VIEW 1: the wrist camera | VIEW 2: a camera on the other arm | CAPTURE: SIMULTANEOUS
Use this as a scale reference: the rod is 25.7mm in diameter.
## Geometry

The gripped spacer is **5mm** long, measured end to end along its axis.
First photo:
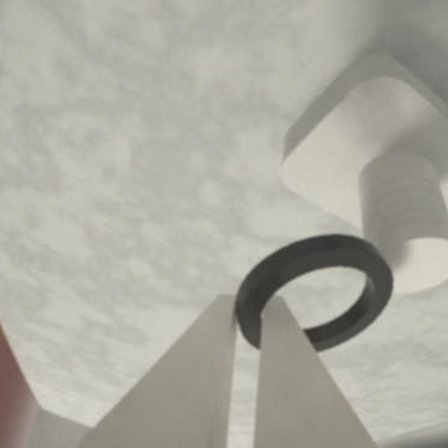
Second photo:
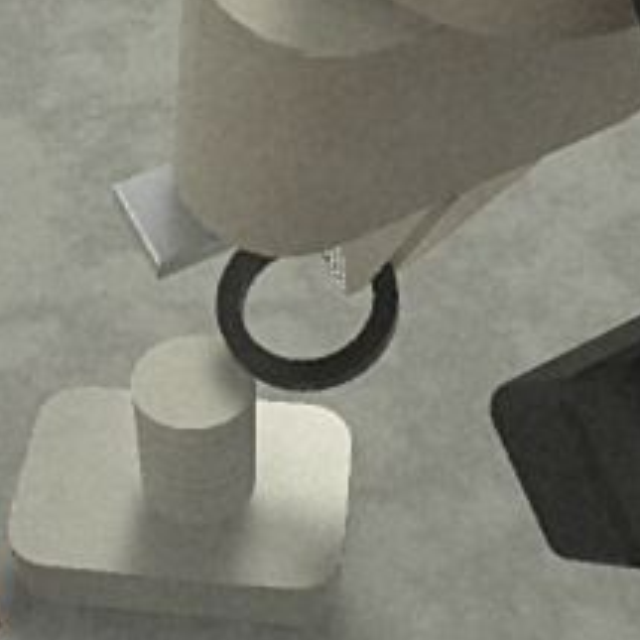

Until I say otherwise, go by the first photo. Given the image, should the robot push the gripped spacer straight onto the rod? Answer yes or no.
No. Tilt the gripped spacer's back end 19 deg left and 8 deg to the far side, pivoting on its leading end. Shift the gripped spacer 26.0 mm right and 7.0 mm to the far side. Then guide it straight on.
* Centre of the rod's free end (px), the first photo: (415, 268)
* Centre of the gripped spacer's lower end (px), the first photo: (313, 294)
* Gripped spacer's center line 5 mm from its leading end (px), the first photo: (319, 309)
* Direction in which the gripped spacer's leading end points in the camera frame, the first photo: [-0.23, -0.45, 0.86]
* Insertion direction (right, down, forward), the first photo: [0.07, -0.63, 0.77]
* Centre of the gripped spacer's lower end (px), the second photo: (308, 308)
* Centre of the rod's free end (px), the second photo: (193, 380)
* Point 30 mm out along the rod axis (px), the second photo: (187, 277)
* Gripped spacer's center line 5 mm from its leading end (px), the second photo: (305, 298)
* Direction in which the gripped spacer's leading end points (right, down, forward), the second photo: [0.19, 0.39, 0.90]
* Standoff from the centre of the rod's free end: 8.4 mm
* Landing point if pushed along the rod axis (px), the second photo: (307, 336)
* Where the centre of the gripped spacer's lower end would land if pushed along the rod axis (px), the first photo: (313, 265)
